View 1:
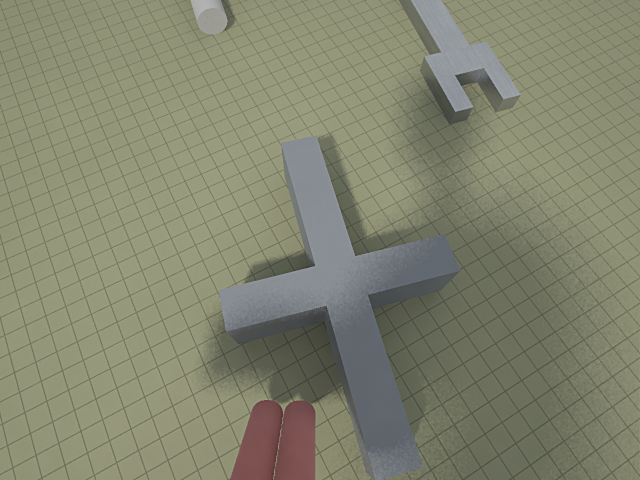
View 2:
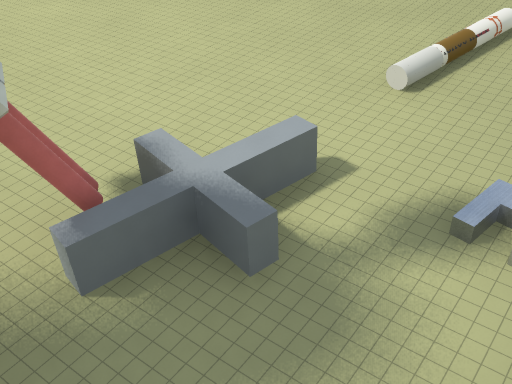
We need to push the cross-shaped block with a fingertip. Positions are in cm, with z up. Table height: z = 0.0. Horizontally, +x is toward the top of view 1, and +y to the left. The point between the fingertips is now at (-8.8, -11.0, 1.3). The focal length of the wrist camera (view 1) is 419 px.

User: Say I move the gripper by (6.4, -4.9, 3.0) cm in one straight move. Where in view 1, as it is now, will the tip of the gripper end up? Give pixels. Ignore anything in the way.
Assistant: (424, 212)

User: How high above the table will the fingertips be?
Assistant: 4.3 cm

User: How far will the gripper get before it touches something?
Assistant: About 1.8 cm
